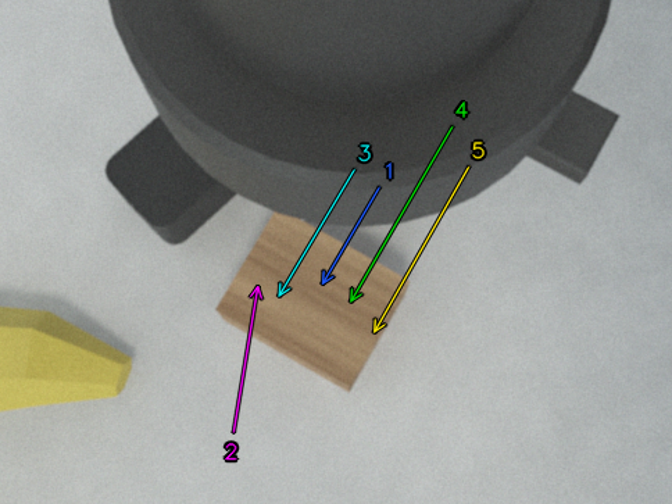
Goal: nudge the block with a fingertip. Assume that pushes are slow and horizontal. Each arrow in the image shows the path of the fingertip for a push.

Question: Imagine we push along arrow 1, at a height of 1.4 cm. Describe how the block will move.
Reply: It slides along with almost no turn.
